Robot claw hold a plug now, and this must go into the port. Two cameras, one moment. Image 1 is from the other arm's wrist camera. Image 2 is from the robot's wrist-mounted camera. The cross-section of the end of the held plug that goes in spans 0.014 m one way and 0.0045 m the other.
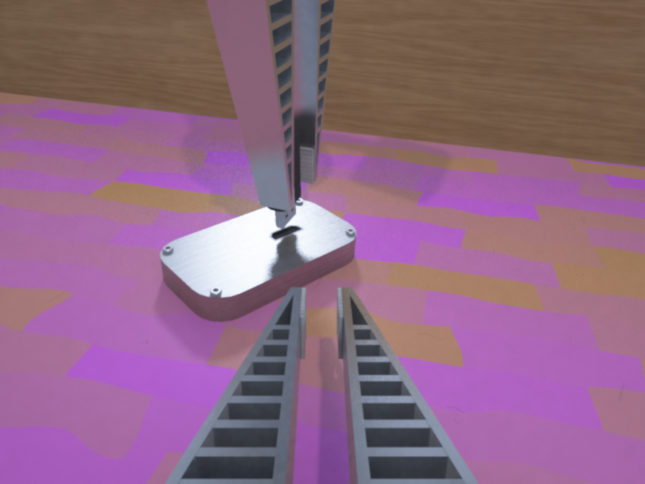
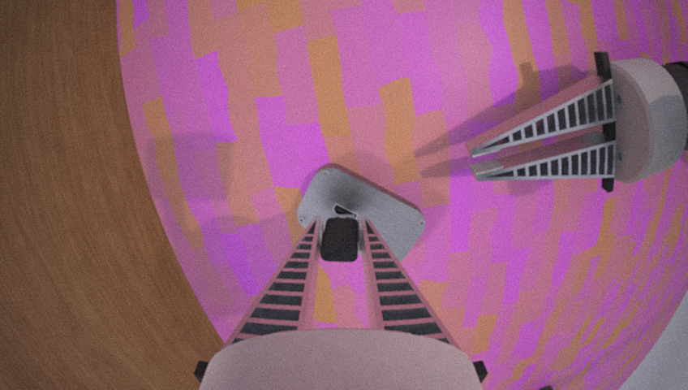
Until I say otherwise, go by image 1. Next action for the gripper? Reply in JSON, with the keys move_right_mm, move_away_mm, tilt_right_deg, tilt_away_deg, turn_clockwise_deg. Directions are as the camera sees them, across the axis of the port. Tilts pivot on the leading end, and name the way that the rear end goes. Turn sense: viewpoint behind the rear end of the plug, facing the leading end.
{"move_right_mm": 0.2, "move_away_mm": -1.0, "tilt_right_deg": 3, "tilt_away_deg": -1, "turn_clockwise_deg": 27}
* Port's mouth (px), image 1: [285, 231]
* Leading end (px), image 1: [285, 220]
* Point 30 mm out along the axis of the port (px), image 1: [286, 168]
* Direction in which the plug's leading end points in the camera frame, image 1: [0.00, 0.85, 0.52]
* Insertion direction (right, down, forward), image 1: [-0.05, 0.84, 0.53]
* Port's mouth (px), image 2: [344, 213]
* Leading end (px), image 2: [342, 217]
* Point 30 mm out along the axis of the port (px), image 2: [341, 237]
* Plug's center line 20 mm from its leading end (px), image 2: [340, 235]
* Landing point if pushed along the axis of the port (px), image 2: [343, 214]
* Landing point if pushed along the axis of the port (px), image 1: [284, 230]
